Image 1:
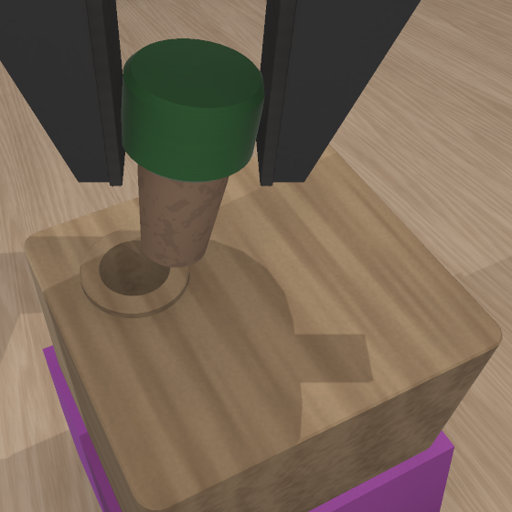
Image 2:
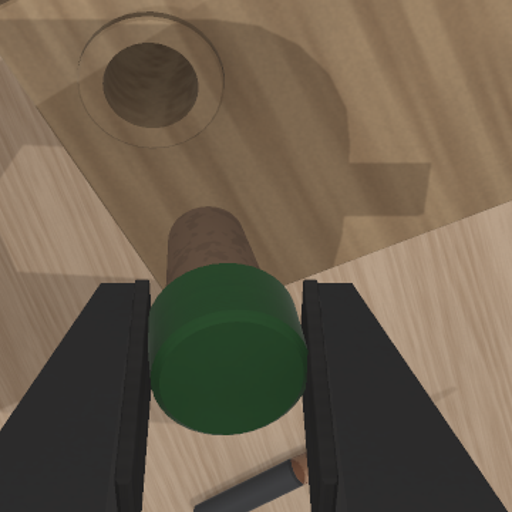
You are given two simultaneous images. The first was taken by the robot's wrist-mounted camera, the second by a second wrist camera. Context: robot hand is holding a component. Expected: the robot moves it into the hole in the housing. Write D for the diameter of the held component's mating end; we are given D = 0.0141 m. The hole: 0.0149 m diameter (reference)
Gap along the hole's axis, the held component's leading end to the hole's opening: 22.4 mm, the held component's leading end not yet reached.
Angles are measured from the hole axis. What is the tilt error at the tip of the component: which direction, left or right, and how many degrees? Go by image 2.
Left, 6°
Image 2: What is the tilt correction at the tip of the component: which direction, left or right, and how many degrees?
Right, 6°
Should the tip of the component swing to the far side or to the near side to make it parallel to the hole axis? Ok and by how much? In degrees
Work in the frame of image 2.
Near side, 6°
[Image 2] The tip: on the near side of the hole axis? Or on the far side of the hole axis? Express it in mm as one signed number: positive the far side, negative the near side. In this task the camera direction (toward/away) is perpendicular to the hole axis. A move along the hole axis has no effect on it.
12
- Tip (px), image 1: (173, 243)
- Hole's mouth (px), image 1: (134, 267)
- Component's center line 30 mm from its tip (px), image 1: (194, 88)
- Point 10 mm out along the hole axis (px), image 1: (131, 235)
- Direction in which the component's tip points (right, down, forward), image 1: [-0.11, 0.68, 0.73]
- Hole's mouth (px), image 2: (150, 86)
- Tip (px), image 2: (206, 239)
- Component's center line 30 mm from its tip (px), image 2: (229, 366)
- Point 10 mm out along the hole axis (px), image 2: (146, 119)
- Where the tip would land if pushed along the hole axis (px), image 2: (208, 157)
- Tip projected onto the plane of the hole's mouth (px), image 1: (176, 318)
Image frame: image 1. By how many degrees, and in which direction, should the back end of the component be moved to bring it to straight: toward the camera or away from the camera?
4°, toward the camera
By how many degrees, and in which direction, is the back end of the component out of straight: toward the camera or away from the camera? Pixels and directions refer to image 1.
4°, away from the camera
